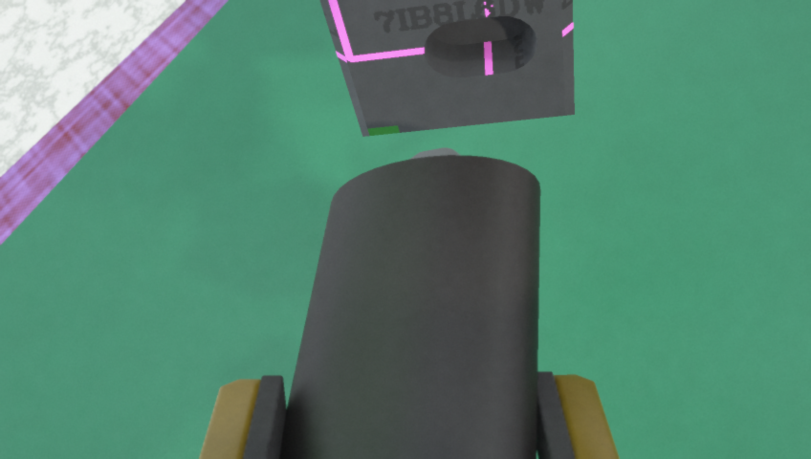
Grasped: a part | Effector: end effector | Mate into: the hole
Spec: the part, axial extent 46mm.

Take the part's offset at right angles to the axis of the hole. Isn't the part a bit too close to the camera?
No
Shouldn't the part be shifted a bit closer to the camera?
Yes
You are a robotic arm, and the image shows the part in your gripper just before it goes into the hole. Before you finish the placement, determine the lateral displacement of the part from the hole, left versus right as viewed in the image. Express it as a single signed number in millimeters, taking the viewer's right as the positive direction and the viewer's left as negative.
-6.0 mm
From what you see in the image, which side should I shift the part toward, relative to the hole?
The right
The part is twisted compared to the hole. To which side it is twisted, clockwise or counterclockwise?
Counterclockwise
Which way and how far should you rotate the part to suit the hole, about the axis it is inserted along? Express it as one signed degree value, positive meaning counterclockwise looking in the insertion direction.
-11°
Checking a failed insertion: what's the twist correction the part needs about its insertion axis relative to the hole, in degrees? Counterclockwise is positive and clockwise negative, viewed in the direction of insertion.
-11°
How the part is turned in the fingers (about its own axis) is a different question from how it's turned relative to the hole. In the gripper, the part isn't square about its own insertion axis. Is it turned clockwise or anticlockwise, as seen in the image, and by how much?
anticlockwise, 21°
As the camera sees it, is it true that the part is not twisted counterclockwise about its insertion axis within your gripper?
No
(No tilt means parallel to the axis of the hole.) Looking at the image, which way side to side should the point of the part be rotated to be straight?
Left
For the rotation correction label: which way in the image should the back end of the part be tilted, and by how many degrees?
Right, 5°
